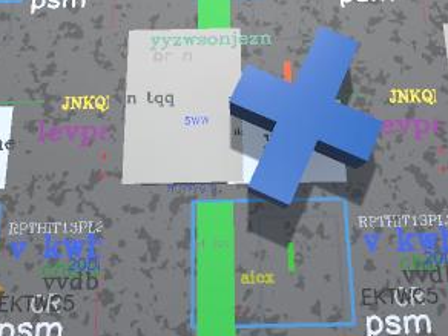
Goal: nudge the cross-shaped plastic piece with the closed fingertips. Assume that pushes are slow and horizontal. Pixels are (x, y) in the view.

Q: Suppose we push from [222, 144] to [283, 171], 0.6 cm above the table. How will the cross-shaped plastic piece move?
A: It slides, and turns counterclockwise by about 25° (seen from above).
